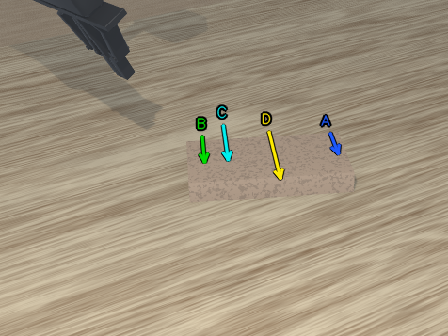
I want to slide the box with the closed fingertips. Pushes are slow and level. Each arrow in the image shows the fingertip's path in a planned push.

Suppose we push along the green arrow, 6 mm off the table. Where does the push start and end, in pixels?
From [202, 136] to [204, 161]

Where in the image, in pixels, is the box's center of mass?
[267, 165]

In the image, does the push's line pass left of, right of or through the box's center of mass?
Left of it

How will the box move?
It slides, and turns counterclockwise by about 20° (seen from above).
